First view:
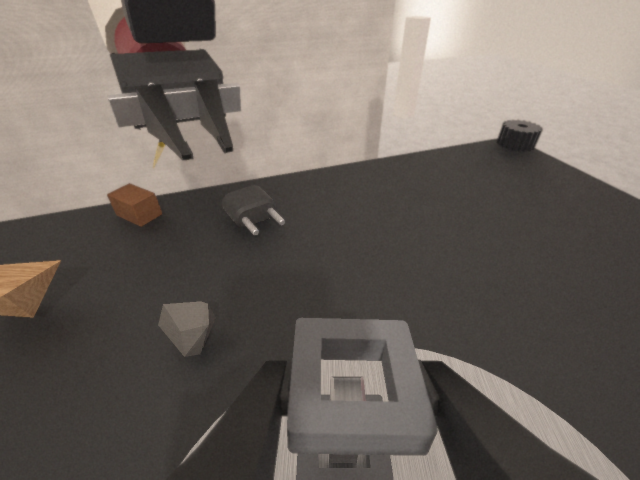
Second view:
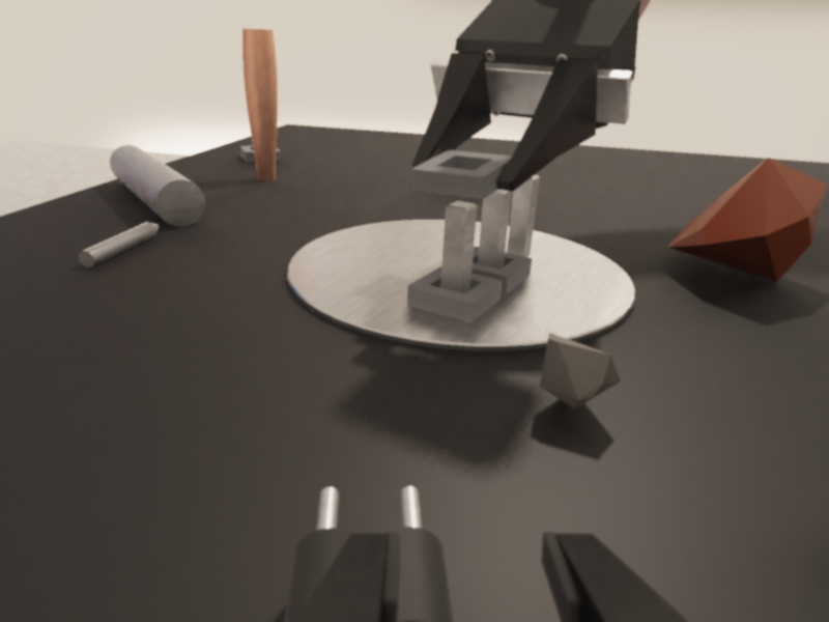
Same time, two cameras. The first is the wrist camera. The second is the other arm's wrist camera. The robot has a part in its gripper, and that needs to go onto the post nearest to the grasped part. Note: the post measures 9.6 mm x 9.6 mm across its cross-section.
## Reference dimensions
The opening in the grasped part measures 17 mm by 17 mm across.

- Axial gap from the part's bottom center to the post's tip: 7.5 mm
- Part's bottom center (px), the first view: [353, 388]
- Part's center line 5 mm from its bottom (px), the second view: [464, 172]

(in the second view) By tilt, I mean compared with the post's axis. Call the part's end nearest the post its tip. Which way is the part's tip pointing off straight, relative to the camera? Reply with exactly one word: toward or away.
away

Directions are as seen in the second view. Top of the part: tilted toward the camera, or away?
Toward
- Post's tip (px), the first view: [348, 391]
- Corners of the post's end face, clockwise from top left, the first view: [333, 377], [360, 377], [363, 405], [334, 405]
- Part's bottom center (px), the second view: [464, 184]
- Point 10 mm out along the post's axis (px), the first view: [349, 372]
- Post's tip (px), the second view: [461, 204]

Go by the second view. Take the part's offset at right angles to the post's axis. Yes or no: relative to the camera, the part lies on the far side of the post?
Yes

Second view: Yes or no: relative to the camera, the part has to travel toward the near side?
Yes

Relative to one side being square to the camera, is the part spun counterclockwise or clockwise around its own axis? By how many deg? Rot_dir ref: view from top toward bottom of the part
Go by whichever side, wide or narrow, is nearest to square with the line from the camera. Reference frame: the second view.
Clockwise, 27°

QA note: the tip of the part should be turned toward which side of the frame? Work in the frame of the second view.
Left

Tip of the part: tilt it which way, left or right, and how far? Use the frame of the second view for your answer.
5° to the left
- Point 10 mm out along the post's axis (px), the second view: [463, 179]
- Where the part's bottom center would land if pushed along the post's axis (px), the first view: [351, 402]
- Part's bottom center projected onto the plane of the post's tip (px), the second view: [463, 202]
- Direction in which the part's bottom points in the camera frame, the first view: [-0.04, 0.84, 0.55]
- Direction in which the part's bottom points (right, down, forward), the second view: [0.05, 0.88, 0.48]
